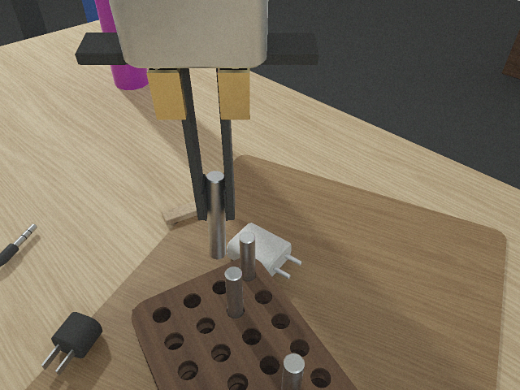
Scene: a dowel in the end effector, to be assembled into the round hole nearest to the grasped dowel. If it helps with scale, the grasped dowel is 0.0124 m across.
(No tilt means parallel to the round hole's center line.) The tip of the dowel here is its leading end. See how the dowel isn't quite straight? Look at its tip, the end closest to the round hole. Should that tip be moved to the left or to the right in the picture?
Right

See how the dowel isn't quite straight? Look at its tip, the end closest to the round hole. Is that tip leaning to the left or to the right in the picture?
Left

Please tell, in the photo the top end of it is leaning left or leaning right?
right
